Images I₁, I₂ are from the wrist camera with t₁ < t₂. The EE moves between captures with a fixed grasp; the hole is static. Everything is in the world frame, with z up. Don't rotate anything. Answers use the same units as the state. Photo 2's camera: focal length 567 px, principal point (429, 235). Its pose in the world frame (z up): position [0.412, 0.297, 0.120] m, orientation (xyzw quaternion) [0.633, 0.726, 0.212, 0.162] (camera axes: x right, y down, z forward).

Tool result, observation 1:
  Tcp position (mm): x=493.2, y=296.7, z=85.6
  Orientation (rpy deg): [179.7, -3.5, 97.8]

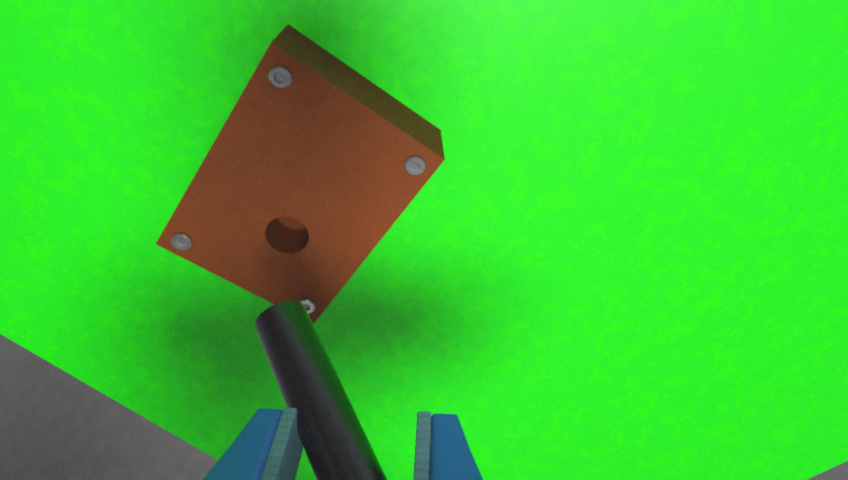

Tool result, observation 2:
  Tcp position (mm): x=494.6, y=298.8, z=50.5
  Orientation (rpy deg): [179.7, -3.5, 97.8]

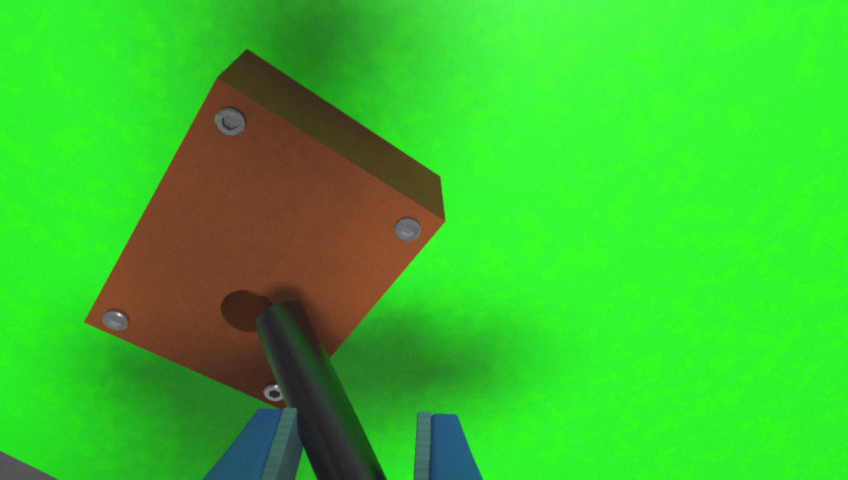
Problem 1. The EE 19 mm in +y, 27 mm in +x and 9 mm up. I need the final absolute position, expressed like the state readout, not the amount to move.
x=521.6, y=317.8, z=59.5
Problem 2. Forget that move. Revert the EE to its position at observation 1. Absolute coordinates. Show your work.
Now at x=494.6, y=298.8, z=50.5
Move by x=-1.4, y=-2.1, z=35.1
x: 494.6 - 1.4 = 493.2
y: 298.8 - 2.1 = 296.7
z: 50.5 + 35.1 = 85.6
So: x=493.2, y=296.7, z=85.6
